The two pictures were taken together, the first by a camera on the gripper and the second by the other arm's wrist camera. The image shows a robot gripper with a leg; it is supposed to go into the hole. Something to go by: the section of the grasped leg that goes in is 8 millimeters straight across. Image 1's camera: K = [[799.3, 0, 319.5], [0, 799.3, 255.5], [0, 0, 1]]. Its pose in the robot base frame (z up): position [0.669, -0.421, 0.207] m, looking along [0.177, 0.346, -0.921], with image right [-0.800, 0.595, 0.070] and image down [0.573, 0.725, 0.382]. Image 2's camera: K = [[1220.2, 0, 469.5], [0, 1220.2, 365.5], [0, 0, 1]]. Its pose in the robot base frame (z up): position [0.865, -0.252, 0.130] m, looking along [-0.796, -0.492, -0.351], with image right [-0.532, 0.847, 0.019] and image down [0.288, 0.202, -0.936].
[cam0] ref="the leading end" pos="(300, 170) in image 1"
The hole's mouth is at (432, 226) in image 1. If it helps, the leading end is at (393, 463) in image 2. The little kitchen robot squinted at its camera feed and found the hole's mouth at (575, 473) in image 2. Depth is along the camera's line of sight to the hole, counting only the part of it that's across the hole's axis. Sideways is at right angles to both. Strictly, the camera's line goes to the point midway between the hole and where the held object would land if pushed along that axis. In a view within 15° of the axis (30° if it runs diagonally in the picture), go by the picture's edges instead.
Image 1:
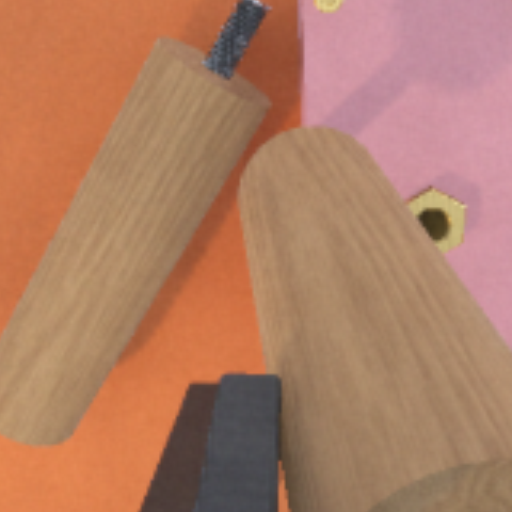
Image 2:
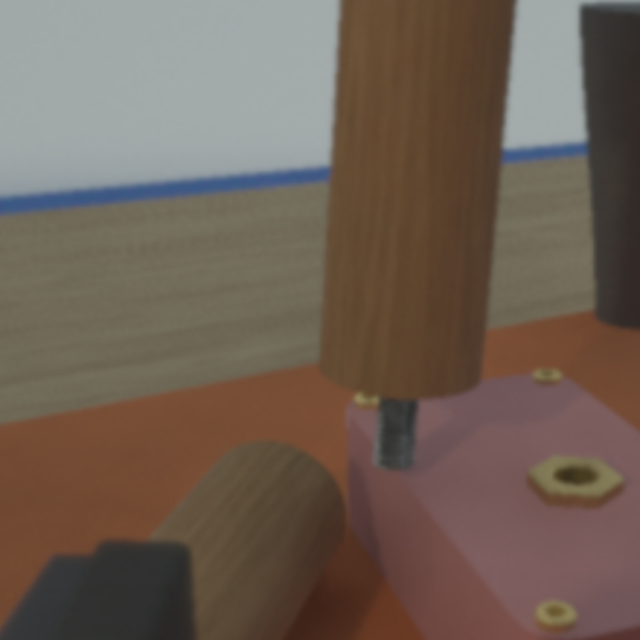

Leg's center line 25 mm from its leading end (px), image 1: (315, 207)
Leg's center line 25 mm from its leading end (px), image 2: (403, 339)
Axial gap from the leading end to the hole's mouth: 0 mm
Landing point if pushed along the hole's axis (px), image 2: (393, 465)
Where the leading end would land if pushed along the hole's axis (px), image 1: (300, 170)

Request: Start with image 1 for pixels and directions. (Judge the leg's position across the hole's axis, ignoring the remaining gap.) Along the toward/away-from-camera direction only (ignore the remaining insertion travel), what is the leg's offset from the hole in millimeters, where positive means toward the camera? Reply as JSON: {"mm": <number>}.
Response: {"mm": 25}

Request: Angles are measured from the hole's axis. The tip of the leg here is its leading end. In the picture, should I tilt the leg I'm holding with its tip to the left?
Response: No

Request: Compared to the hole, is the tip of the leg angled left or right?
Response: Left.

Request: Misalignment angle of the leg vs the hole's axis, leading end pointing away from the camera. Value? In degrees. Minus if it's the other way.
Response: -2

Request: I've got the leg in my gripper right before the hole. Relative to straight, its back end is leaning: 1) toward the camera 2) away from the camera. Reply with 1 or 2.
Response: 2
